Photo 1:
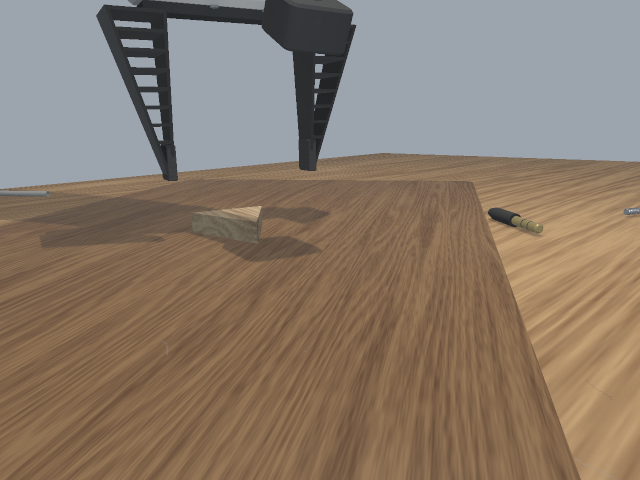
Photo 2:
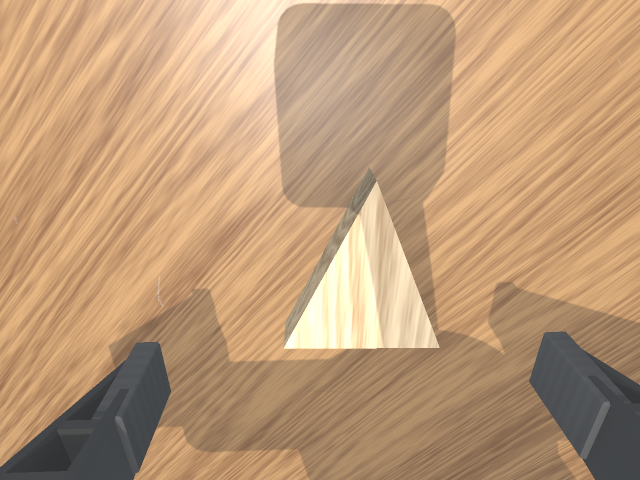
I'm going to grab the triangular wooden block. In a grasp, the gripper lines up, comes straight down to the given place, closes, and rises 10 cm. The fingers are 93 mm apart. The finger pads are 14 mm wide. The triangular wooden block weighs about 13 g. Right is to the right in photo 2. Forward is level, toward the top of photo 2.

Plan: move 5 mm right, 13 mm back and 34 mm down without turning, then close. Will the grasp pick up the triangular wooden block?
Yes
